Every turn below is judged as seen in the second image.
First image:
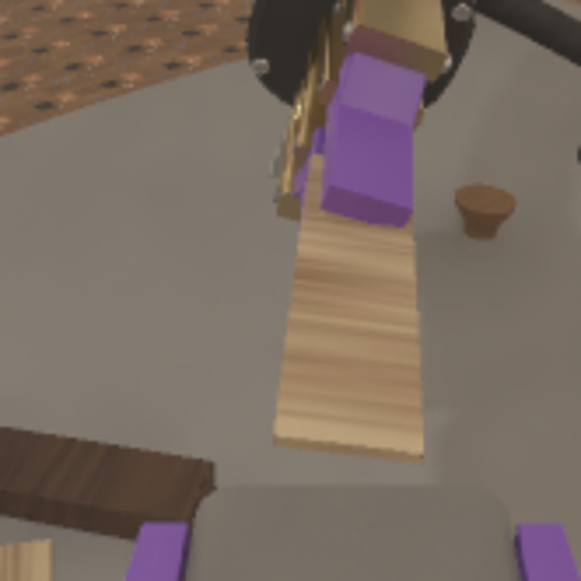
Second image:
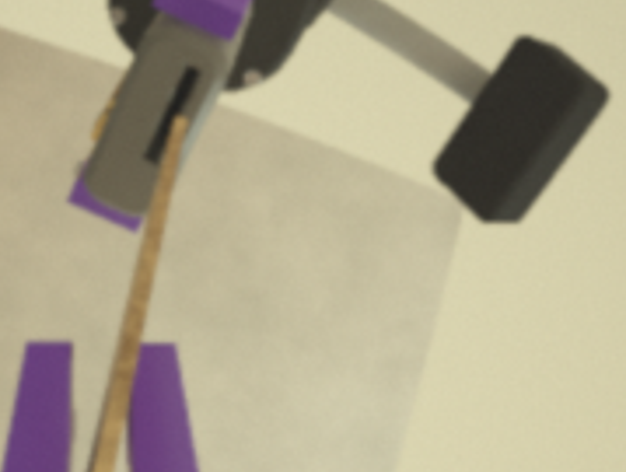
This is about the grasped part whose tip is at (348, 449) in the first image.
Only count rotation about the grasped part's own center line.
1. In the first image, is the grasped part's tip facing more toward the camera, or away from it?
toward
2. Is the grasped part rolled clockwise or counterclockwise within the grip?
clockwise
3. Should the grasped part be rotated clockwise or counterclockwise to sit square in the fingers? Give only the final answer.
counterclockwise
